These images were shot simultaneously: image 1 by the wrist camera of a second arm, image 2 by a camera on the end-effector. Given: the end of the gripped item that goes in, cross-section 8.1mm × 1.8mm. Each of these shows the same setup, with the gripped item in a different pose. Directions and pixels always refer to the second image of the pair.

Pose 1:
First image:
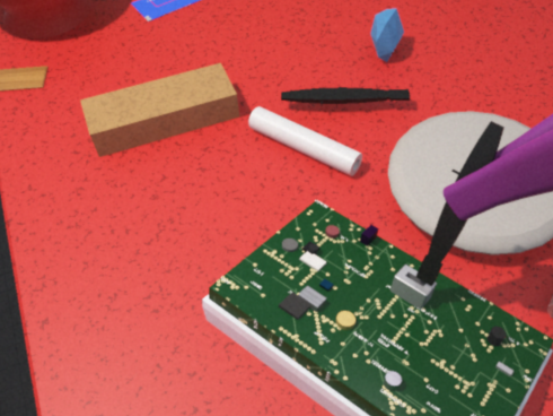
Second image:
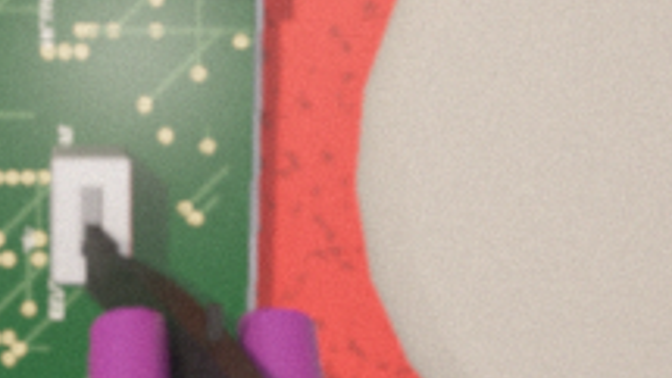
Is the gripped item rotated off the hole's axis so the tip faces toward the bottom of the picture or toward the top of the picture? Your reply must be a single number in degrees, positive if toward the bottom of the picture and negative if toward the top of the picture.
0

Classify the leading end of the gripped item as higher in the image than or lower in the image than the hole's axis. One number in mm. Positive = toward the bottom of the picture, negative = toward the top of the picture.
3.7

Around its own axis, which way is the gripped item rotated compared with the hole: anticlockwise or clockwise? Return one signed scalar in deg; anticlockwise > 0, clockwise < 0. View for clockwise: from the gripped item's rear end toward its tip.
0

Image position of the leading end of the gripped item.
[90, 254]

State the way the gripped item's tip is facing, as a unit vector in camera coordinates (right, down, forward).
[-0.20, -0.23, 0.95]

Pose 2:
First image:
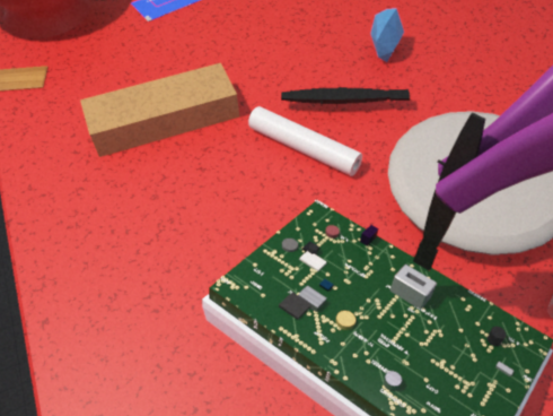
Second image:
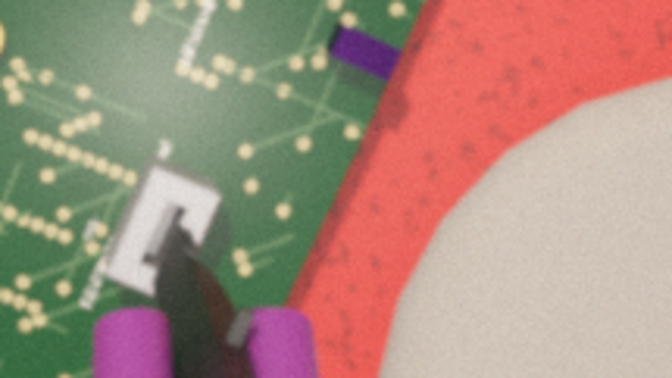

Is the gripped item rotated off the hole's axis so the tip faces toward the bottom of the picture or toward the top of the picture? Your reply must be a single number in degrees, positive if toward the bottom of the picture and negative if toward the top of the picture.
0

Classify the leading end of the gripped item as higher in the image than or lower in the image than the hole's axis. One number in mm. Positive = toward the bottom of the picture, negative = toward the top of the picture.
0.4

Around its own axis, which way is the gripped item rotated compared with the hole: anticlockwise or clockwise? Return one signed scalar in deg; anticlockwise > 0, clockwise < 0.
0

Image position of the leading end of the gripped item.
[171, 255]

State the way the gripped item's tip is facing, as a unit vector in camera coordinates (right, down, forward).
[0.00, -0.23, 0.97]

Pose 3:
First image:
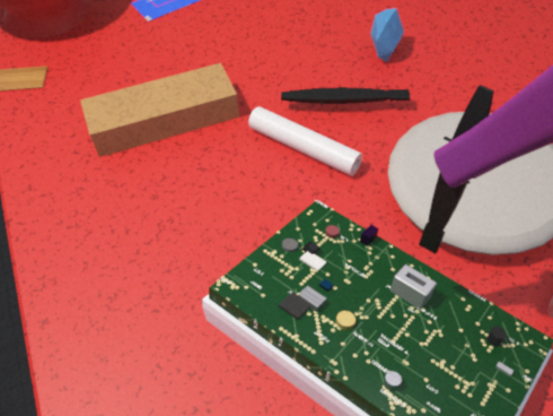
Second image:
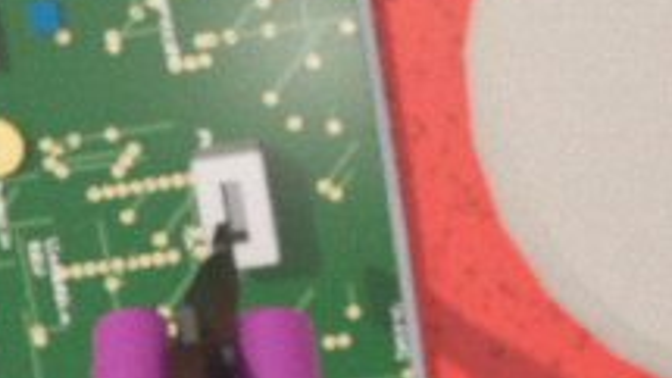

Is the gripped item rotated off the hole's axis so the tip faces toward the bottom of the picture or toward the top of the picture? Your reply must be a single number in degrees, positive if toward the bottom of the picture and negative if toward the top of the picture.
0

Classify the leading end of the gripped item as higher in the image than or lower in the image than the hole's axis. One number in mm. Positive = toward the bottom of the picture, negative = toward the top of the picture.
0.3

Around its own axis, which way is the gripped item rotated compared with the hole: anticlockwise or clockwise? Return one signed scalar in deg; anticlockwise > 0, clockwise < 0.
0

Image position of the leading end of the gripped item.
[228, 251]

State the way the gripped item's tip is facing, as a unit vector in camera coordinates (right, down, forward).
[0.16, -0.24, 0.96]

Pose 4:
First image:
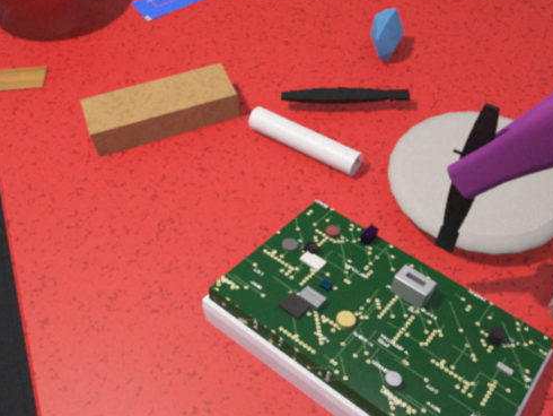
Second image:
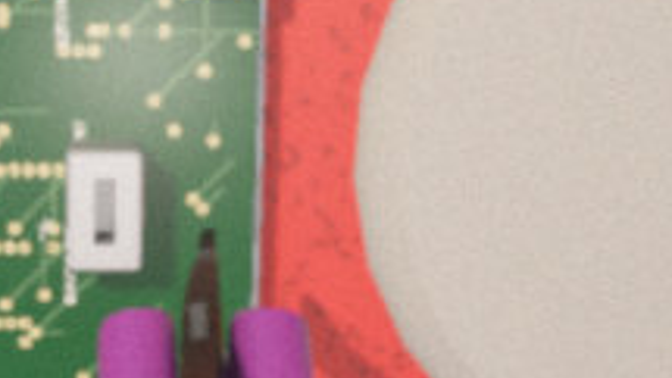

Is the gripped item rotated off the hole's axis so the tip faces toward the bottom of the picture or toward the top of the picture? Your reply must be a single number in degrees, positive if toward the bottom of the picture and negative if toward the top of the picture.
1

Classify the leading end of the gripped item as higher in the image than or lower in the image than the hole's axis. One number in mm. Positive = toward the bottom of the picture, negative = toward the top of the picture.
3.4

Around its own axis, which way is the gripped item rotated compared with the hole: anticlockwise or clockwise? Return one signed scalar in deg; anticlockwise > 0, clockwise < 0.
5

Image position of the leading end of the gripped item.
[209, 259]

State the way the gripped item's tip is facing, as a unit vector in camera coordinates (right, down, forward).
[0.11, -0.22, 0.97]
